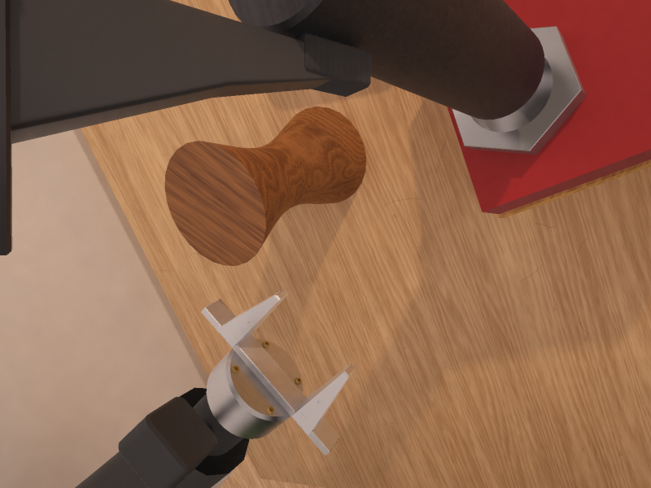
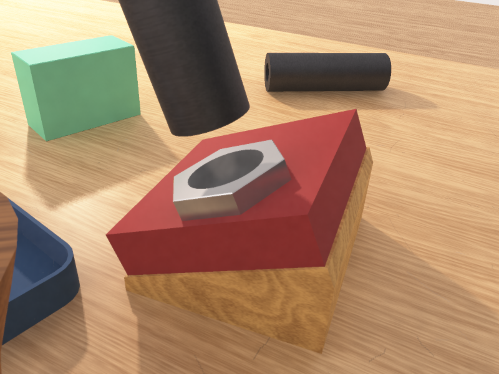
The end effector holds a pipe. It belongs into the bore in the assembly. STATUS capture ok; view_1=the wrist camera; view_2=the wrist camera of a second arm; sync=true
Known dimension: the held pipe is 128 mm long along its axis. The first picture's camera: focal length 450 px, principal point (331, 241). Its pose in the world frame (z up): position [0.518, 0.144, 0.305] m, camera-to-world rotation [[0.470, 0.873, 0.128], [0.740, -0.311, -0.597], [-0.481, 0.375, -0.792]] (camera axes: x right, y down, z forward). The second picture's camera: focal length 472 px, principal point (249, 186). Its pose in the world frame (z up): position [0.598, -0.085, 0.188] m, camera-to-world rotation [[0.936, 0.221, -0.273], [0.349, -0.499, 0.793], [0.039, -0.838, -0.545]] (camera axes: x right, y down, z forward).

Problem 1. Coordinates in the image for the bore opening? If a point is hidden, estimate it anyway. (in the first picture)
(507, 89)
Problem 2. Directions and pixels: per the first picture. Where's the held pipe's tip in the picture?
(494, 72)
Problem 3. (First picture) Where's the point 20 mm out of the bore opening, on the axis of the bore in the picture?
(492, 77)
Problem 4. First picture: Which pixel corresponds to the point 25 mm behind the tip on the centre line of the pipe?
(472, 57)
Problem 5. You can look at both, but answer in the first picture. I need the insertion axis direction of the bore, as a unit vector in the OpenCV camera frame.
[0.63, -0.01, 0.78]
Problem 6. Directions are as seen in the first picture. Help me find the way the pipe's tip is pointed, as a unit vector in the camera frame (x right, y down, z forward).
[0.63, -0.07, 0.78]
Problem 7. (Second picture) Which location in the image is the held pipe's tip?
(210, 118)
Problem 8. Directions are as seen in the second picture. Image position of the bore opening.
(225, 168)
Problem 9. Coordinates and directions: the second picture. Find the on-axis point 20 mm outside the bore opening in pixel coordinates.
(210, 131)
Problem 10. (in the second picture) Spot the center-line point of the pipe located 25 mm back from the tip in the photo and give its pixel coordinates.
(192, 67)
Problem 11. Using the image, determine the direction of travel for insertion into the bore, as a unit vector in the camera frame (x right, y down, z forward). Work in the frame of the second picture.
[0.33, 0.86, 0.40]
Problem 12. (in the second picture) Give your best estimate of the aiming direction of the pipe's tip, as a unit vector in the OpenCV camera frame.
[0.29, 0.85, 0.44]
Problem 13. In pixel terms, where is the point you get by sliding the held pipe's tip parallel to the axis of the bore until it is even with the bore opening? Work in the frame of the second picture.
(228, 165)
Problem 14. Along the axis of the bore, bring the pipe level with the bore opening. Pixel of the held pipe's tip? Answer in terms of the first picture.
(513, 87)
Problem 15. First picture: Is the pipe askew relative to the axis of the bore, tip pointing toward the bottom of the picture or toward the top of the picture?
Up
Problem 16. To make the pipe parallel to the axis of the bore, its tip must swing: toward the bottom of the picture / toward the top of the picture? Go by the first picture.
Down
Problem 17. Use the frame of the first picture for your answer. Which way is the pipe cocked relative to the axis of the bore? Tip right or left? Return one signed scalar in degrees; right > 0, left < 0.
0
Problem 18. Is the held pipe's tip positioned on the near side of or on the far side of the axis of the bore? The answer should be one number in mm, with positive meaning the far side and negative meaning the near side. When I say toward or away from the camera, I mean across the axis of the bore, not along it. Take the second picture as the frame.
+2
